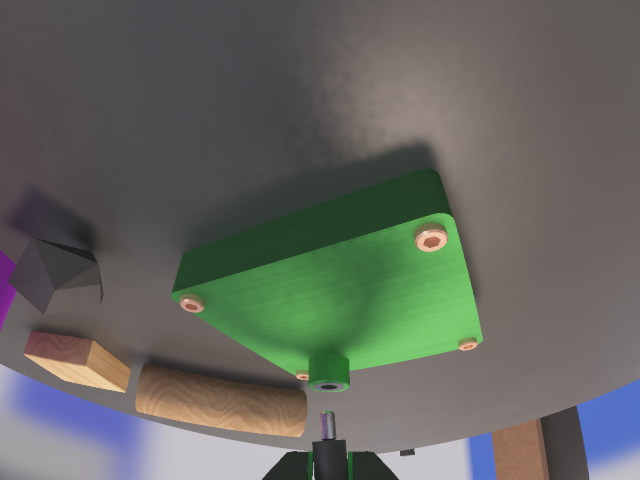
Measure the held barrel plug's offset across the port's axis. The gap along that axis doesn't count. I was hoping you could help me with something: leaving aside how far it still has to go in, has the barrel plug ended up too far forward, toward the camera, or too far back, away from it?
back
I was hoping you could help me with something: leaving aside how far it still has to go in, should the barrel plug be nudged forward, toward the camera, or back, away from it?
forward
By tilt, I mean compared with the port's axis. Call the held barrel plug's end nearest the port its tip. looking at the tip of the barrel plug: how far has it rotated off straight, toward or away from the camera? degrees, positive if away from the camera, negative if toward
-6°
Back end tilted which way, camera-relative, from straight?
Away from the camera.
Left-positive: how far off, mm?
1 mm
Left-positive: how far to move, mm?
-1 mm
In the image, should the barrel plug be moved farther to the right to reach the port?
Yes
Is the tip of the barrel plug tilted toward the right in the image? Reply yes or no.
no
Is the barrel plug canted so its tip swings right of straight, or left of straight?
Left
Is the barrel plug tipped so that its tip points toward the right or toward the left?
Its tip points toward the left.
